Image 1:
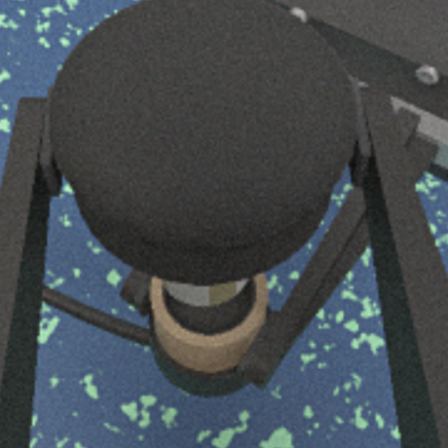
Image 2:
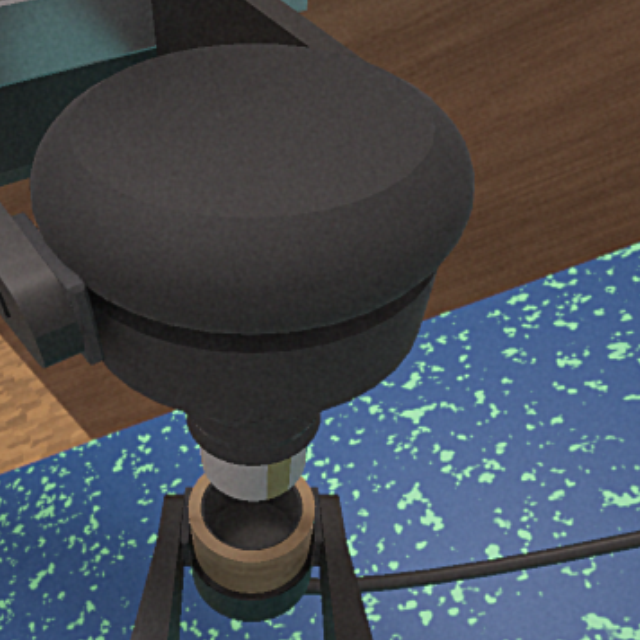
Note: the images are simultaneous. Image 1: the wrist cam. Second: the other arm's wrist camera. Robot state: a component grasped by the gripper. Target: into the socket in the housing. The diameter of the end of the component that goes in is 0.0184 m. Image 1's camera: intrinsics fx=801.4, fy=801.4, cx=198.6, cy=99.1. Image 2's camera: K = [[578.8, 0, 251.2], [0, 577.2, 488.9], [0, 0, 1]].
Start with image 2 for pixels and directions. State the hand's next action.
Move the component 1.2 mm towards the camera. Then push it straight in.
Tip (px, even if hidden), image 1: [203, 264]
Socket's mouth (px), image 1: [209, 289]
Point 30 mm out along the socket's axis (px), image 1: [208, 217]
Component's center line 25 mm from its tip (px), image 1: [203, 197]
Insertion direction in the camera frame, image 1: [0.02, 0.62, 0.78]
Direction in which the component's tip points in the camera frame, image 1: [0.01, 0.62, 0.78]
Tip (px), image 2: [253, 459]
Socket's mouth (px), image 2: [251, 505]
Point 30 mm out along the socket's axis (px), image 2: [251, 399]
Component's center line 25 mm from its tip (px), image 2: [253, 354]
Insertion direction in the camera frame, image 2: [0.00, 0.56, 0.83]
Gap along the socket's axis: 13.2 mm
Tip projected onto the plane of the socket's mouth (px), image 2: [253, 500]
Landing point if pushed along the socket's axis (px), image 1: [204, 293]
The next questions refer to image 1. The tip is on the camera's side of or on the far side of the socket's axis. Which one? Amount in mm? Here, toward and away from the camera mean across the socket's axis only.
0.8 mm to the camera's side
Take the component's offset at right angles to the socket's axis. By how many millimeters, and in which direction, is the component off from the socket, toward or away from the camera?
0.8 mm toward the camera
